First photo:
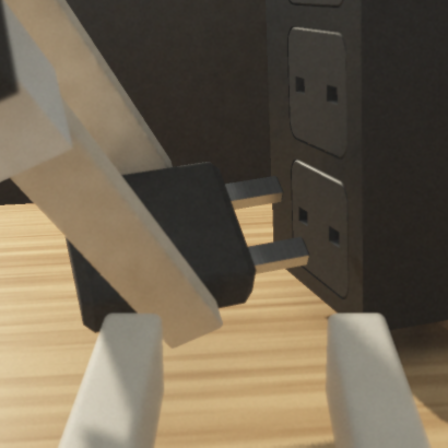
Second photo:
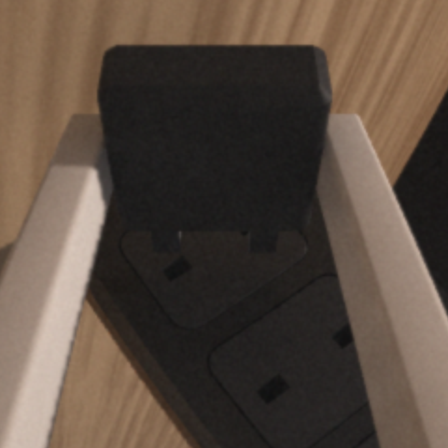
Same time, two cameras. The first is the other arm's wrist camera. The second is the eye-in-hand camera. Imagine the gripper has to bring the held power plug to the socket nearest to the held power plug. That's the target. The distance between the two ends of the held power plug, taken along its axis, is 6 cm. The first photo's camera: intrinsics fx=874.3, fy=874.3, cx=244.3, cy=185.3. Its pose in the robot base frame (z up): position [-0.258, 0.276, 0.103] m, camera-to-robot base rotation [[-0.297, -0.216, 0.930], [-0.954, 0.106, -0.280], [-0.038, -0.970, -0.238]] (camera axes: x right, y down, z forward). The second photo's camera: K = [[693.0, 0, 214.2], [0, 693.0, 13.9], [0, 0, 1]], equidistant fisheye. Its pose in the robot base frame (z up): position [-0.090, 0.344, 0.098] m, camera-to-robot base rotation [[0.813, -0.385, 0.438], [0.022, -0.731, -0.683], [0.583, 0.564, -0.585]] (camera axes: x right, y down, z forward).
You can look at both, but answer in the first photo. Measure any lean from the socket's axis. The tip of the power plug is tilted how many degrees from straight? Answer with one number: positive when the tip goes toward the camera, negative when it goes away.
+3°
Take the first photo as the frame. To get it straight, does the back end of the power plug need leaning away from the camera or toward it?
Toward the camera
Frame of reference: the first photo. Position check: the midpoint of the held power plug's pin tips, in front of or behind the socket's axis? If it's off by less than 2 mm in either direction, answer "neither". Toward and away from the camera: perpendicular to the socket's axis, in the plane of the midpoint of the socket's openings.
In front
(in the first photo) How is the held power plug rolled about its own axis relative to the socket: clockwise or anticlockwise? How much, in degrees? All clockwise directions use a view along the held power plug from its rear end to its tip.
Clockwise, 36°
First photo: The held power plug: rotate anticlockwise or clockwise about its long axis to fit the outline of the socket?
Anticlockwise
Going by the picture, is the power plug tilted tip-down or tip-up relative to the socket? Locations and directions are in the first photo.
tip-up
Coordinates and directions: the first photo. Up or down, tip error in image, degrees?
Up 2°
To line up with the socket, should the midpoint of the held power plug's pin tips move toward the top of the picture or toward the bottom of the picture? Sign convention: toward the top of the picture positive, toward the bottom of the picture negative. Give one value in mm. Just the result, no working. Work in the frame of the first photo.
-3.0
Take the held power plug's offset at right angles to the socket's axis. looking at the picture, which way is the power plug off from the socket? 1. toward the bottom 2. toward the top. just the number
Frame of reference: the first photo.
2
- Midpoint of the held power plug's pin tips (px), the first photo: (292,218)
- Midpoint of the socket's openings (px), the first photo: (317,226)
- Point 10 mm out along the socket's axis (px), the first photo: (284,230)
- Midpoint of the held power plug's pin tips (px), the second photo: (214,246)
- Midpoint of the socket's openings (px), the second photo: (213,245)
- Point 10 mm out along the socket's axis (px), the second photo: (213,226)
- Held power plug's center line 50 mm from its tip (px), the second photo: (214,104)
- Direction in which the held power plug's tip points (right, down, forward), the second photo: [0.00, 0.76, 0.64]
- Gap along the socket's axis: 8.5 mm
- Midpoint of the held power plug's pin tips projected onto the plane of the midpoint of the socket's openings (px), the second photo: (214,262)
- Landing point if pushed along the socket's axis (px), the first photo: (321,214)
